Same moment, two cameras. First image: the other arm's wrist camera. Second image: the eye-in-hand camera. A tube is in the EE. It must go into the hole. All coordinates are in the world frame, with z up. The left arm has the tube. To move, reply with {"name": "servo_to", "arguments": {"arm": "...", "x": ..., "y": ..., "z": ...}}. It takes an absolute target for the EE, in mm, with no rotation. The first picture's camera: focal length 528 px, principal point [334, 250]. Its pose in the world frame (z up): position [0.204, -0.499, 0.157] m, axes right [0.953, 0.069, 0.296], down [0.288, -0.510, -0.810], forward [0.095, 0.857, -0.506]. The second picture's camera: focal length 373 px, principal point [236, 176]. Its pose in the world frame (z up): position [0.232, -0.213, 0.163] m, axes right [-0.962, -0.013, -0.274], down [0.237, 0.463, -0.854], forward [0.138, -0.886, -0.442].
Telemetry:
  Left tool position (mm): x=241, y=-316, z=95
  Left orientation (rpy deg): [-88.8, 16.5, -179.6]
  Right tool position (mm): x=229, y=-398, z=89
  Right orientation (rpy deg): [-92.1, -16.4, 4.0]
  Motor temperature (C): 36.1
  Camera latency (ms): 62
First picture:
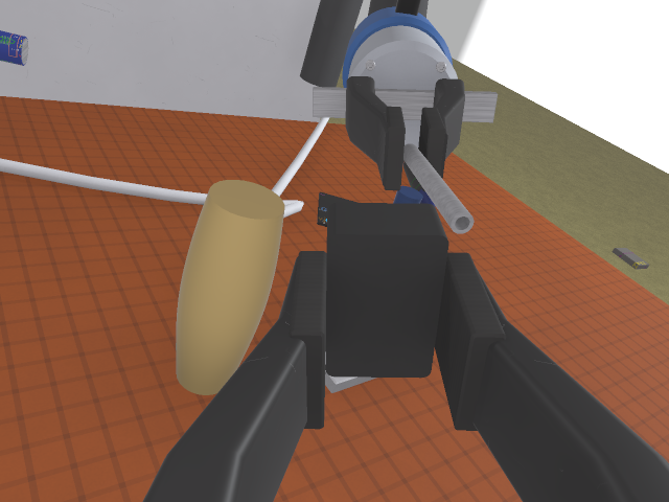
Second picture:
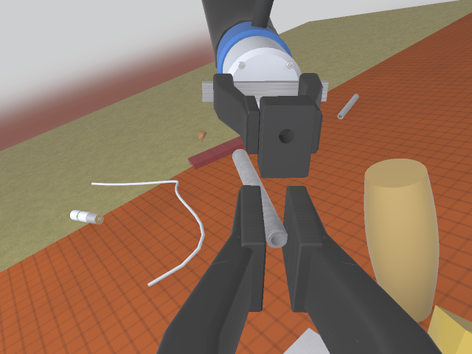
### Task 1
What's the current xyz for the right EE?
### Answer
x=229, y=-398, z=89
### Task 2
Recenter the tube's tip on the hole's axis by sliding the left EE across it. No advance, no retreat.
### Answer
{"name": "servo_to", "arguments": {"arm": "left", "x": 217, "y": -318, "z": 88}}
